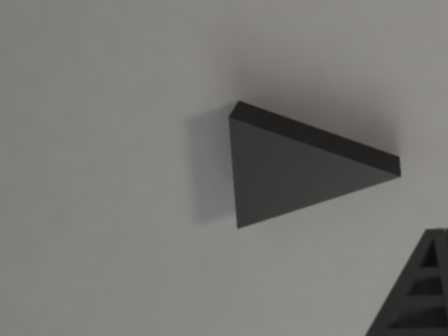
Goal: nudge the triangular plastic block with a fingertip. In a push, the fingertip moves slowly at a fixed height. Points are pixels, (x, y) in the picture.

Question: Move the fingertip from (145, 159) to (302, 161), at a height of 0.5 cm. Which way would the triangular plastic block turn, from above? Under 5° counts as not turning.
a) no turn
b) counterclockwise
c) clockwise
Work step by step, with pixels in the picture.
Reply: In the picture, it goes mostly right.
The center of mass is at (292, 165). Projected to the push's height, it's at (293, 161).
The push's line passes through the center of mass.
Pushing right, through the center of mass, slides it with almost no turn.
Answer: a
